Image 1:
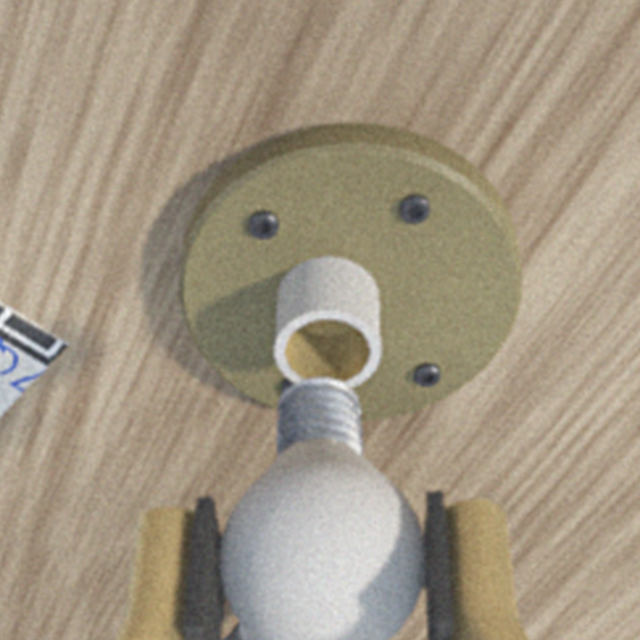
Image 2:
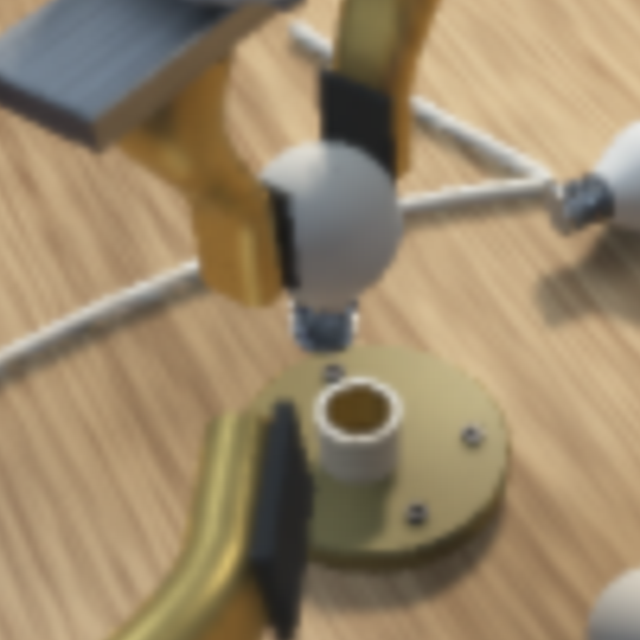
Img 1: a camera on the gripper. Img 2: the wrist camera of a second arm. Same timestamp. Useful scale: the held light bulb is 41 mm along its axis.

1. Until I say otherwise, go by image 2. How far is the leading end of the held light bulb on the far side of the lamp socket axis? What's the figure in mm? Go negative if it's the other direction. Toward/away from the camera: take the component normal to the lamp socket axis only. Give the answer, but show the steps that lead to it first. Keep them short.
Image 2: leading end at (324,334), lamp socket at (358,410)
Image 1: leading end at (318,405), lamp socket at (327,352)
Let g be the gap along the axis, d the offset away from image 2's camera, and s the offset to the right in image 2
s ≈ -5.6 mm
In image 2 it looks 14.3 mm out along the axis: 0.65 g + 0.76 d + 0.01 s = 14.3
In image 1 it looks 7.4 mm out along the axis: 0.65 g - 0.5 d + 0.57 s = 7.4
Solving: g = 18.6 mm, d = 3.0 mm
Final answer: 3.0
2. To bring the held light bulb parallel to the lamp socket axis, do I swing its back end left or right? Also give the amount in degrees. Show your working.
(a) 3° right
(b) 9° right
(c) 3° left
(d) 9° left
Leading end at (324,334)
30 mm back along its center line: (325,211)
If it were straight, that would be at (316,210)
The difference has a component of 9.1 px right
At about 5.97 px/mm, that's 9.1 / 5.97 = 1.5 mm
Its back end leans asin(1.5 / 30) = 3° that way, so its leading end points left
Final answer: c
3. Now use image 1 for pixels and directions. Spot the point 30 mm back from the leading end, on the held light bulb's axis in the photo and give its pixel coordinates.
(323,576)
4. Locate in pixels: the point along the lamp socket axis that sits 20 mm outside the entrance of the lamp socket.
(327,444)
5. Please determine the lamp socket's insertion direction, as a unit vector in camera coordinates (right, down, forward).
[0.01, -0.79, 0.62]
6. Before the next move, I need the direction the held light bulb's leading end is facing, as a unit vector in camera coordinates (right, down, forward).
[-0.02, -0.81, 0.59]
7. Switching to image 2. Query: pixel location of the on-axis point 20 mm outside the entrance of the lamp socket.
(355,339)
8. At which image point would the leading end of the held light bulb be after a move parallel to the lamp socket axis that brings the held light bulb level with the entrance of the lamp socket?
(329,399)
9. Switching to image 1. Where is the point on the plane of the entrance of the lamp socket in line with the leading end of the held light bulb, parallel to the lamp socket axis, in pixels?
(319,320)
